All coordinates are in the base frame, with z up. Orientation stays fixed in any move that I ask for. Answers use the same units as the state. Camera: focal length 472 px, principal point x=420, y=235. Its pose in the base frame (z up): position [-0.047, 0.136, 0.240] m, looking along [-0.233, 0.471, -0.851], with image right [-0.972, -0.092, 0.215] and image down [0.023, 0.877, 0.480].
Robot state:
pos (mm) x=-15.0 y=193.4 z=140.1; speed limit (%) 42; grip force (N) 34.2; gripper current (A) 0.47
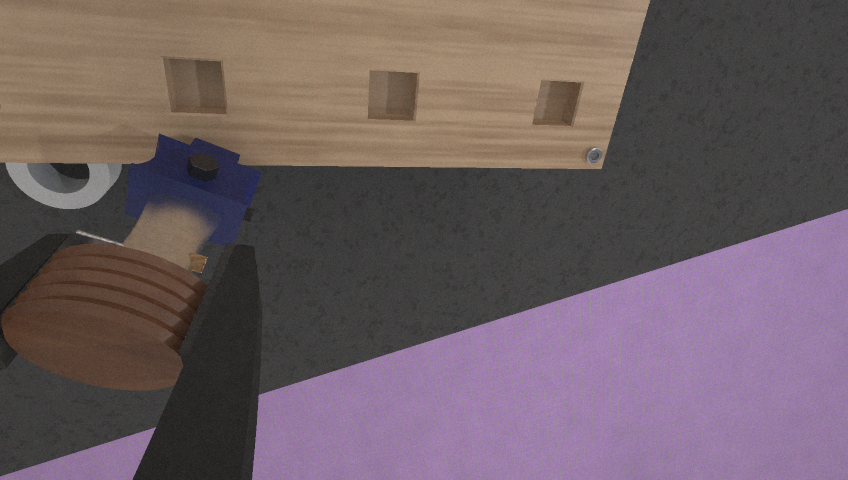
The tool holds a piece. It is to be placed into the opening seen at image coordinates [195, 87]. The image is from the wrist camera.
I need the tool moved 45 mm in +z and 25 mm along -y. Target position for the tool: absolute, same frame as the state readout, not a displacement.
x=-15.0 y=168.4 z=185.1
